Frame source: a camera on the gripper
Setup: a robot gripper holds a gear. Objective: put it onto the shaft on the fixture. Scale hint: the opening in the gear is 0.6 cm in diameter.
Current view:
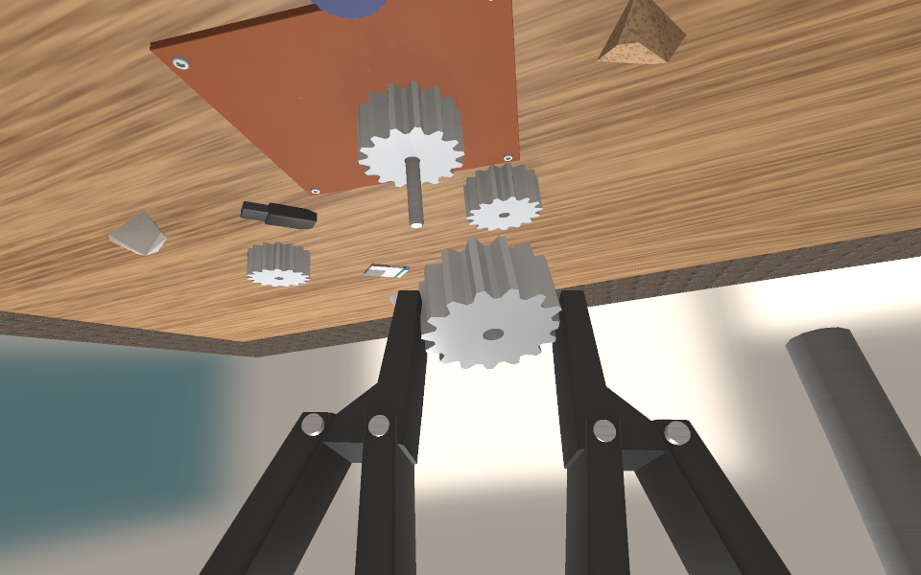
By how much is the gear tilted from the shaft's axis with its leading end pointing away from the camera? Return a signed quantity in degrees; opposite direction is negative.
+24

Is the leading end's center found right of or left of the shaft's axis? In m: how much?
0.0205 m right

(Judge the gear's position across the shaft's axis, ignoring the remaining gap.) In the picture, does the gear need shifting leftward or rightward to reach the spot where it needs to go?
It needs shifting leftward.

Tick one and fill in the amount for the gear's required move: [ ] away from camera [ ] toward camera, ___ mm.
Away from camera, 16.4 mm

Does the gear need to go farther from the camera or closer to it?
Farther from the camera, by 16.4 mm.

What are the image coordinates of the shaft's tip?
[416, 225]

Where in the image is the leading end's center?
[484, 283]

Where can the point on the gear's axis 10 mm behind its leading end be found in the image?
[488, 309]

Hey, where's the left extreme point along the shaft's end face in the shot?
[411, 226]

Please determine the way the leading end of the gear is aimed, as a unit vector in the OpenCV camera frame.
[-0.10, -0.77, 0.63]

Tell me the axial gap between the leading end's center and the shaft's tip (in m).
0.0285

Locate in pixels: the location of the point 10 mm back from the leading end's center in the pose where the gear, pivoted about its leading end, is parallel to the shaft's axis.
[487, 315]

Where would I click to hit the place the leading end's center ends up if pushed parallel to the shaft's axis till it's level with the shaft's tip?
[474, 199]

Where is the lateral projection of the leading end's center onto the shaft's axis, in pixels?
[422, 302]
